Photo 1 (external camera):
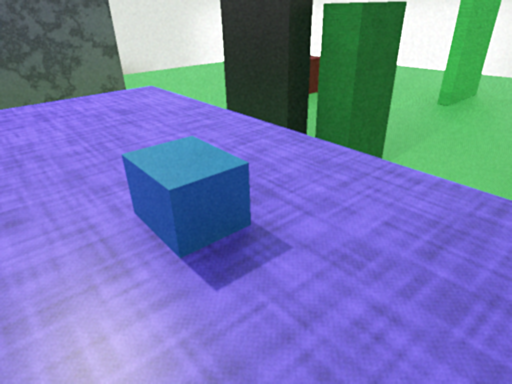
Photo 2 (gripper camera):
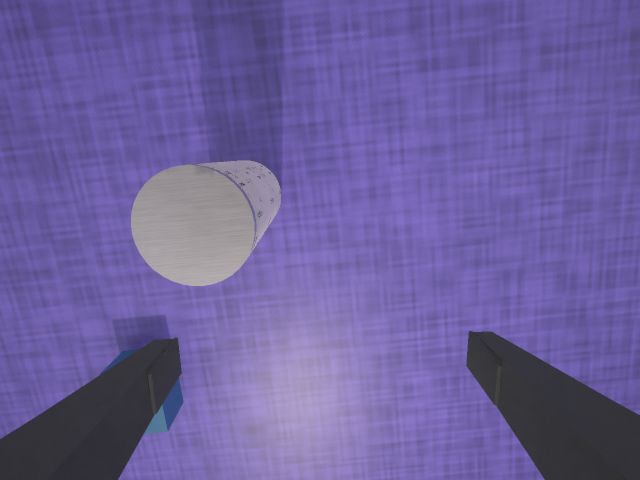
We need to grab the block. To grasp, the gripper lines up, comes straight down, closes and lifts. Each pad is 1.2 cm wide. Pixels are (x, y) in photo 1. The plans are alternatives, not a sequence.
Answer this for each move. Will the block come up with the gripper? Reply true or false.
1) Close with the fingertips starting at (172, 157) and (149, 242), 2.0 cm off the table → false
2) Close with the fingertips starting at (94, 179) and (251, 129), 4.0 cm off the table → false
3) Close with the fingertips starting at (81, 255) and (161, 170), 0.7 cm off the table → false
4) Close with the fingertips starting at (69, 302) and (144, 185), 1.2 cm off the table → false
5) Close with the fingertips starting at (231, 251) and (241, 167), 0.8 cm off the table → false
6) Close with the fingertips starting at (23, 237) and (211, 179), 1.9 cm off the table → false
